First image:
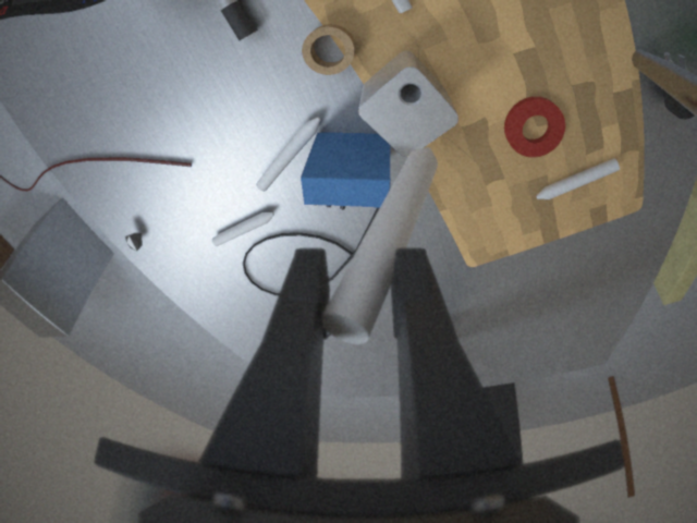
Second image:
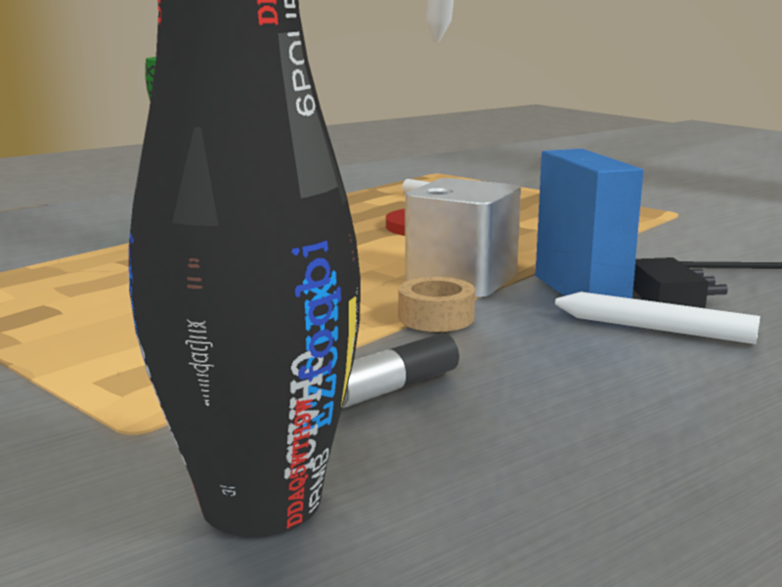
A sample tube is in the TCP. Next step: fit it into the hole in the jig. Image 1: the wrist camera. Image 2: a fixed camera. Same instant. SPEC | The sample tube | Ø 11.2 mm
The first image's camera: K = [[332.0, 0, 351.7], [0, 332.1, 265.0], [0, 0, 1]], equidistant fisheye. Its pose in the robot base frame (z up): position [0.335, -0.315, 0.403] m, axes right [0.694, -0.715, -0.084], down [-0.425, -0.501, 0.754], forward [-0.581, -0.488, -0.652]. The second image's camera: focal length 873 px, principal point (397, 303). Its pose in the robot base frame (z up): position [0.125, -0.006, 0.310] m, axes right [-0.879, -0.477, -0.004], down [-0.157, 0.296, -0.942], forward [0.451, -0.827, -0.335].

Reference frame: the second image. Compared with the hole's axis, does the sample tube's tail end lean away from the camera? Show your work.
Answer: If it were straight, the sample tube would be seen about 87° from end-on
It's seen about 71° from end-on
Its tail end leans 87 - 71 = 16° towards the camera, so its leading end points away from the camera
So: no
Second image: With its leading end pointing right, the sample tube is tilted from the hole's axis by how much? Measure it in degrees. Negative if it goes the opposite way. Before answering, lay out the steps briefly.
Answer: Leading end at (436, 41)
10 mm back along its center line: (438, 19)
If it were straight, that would be at (436, 17)
The difference has a component of 2.2 px right
At about 2.27 px/mm, that's 2.2 / 2.27 = 1.0 mm
Its tail end leans asin(1.0 / 10) = 6° that way, so its leading end points left
So: -6
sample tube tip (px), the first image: (428, 150)
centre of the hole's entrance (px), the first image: (410, 94)
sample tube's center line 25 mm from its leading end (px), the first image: (412, 184)
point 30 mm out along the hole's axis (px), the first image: (414, 114)
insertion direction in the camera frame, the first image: [0.08, -0.75, 0.65]
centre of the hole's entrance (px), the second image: (438, 191)
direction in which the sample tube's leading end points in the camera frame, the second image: [-0.08, 0.81, 0.59]
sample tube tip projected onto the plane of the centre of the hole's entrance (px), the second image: (434, 190)
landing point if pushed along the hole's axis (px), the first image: (415, 92)
